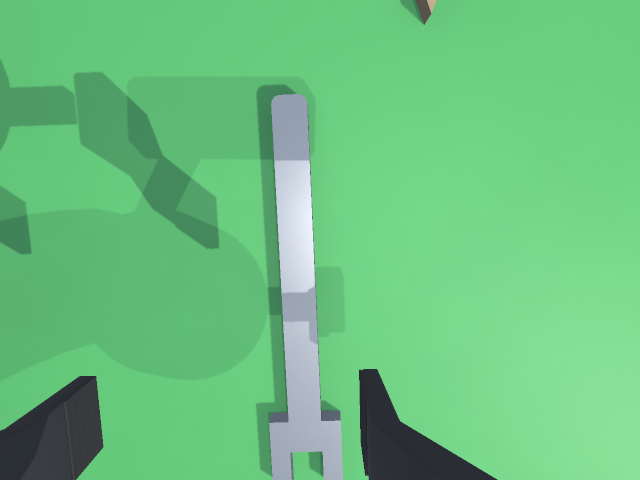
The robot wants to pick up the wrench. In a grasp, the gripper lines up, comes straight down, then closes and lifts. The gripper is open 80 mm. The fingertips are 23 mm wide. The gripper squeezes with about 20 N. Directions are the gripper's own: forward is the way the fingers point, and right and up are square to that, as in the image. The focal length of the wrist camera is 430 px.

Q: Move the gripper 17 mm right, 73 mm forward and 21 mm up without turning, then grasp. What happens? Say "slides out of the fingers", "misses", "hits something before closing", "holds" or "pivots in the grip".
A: holds

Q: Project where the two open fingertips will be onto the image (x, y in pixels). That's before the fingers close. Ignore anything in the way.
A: [211, 286] and [382, 281]

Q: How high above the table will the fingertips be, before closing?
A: 5 mm

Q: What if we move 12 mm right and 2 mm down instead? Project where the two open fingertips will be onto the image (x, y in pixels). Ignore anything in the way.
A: [137, 415] and [397, 409]

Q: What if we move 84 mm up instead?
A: [71, 132] and [353, 122]
